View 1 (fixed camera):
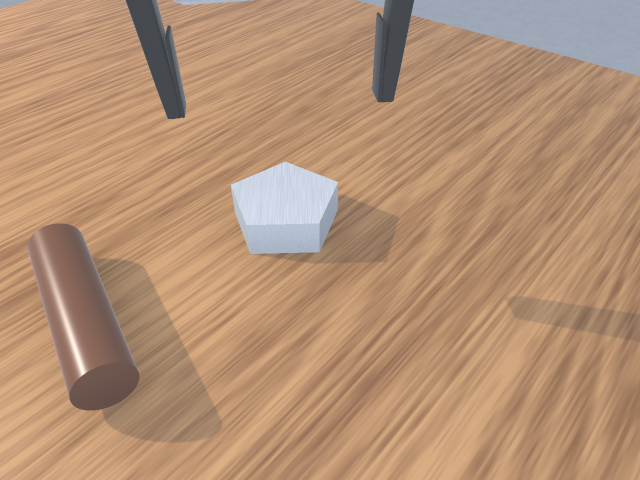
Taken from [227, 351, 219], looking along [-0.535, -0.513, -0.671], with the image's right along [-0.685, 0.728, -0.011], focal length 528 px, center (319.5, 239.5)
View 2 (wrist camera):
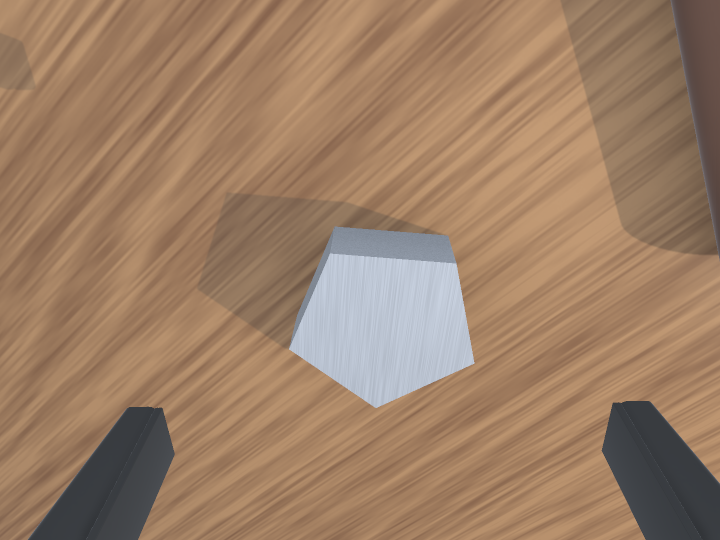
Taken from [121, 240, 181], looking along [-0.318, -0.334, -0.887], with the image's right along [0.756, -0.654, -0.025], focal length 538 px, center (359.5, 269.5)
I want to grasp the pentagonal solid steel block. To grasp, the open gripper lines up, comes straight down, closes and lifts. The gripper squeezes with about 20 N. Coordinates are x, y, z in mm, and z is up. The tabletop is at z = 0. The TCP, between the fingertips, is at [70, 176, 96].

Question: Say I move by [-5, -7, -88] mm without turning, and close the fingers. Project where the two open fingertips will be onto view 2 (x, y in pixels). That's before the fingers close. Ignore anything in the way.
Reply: [257, 274] and [511, 268]

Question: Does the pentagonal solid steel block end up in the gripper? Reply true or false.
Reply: true
